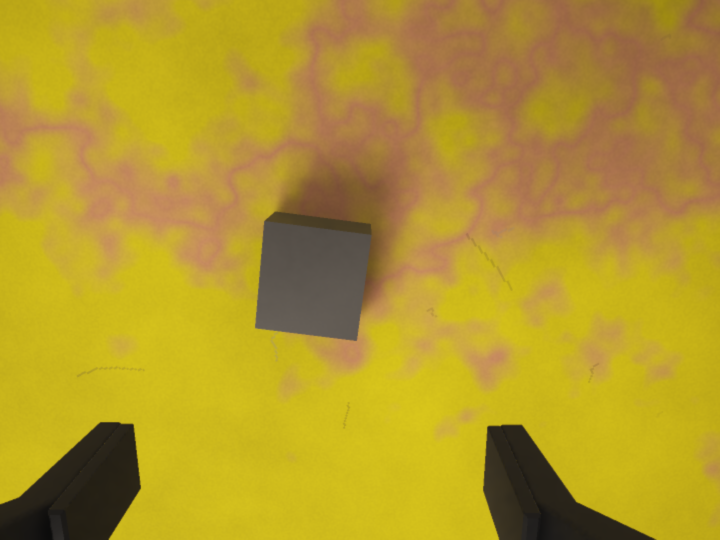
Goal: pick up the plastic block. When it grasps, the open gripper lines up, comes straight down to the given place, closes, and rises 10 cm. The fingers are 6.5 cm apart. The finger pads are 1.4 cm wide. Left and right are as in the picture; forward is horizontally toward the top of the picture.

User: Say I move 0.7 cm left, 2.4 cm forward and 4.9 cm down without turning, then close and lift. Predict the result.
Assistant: It's held firmly, and lifts cleanly.

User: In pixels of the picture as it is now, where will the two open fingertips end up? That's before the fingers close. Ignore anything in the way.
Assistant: [178, 266] and [423, 267]

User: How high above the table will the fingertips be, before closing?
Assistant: 0.8 cm
